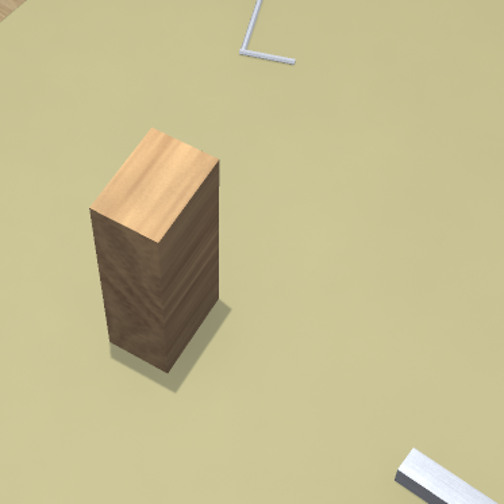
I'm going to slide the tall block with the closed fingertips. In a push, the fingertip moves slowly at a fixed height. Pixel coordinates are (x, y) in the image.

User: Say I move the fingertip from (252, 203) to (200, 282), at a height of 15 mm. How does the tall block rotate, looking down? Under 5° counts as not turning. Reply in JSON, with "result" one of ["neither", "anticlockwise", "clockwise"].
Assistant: {"result": "clockwise"}
